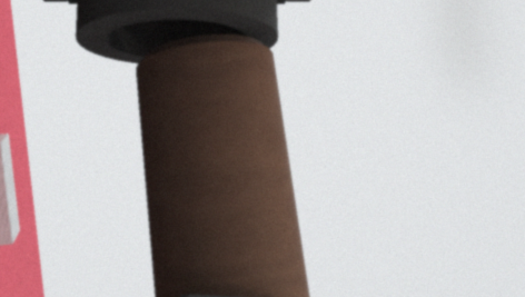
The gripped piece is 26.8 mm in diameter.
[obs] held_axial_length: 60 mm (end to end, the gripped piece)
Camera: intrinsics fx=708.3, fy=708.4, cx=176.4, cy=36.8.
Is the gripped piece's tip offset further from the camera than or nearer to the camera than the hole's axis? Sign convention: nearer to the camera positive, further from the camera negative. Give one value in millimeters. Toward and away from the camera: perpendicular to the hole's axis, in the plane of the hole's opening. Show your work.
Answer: Leading end at [203, 54], hole at [176, 41]
Gap along the axis ≈ 2.5 mm
Pushed straight in, it lands at [203, 41]
Its miss has a component of 0.9 px further from the camera
Scale that way ≈ 1.44 px/mm
Offset = 0.9 / 1.44 = 0.6 mm
So: -0.6
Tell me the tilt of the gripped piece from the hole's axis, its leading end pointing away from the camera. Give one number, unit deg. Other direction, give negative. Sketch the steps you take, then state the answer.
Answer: If it were straight, the gripped piece would be seen about 75° from end-on
It's seen about 73° from end-on
Its rear end leans 75 - 73 = 2° nearer to the camera, so its leading end points further from the camera
So: 2
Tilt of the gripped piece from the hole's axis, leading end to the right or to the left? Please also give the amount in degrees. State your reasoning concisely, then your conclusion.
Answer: Leading end at [203, 54]
30 mm back along its center line: [221, 211]
If it were straight, that would be at [204, 212]
The difference has a component of 16.6 px to the right
At about 5.5 px/mm, that's 16.6 / 5.5 = 3.0 mm
Its rear end leans asin(3.0 / 30) = 6° that way, so its leading end points to the left
So: left, 6 deg
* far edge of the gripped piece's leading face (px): [202, 70]
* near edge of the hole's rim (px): [175, 19]
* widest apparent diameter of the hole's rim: 141 px
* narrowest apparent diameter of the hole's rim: 40 px
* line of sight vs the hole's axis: 74 deg
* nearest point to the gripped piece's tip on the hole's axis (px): [176, 53]
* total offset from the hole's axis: 5.2 mm
